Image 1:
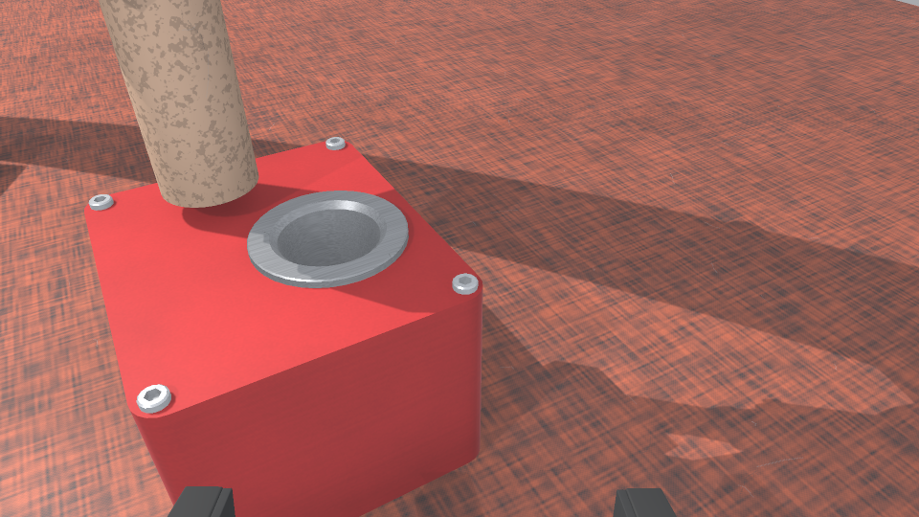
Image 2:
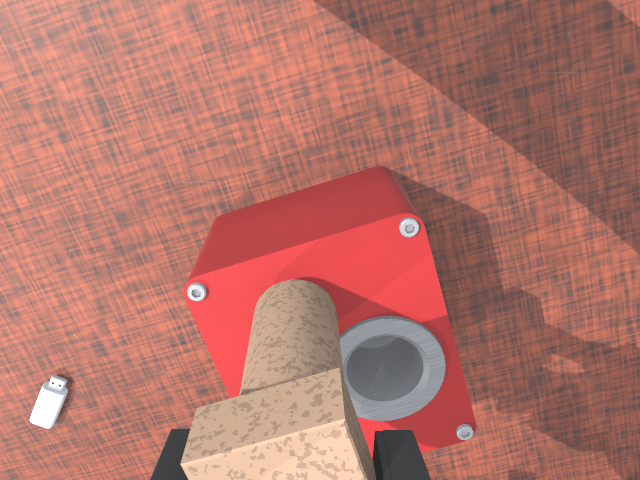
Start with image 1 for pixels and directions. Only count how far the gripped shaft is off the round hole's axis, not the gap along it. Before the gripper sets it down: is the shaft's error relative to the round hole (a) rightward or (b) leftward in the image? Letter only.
b
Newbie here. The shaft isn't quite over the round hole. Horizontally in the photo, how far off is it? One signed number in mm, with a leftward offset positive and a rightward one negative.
+31 mm
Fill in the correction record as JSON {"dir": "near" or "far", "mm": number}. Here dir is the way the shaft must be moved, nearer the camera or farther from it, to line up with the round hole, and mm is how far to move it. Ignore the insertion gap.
{"dir": "near", "mm": 32}
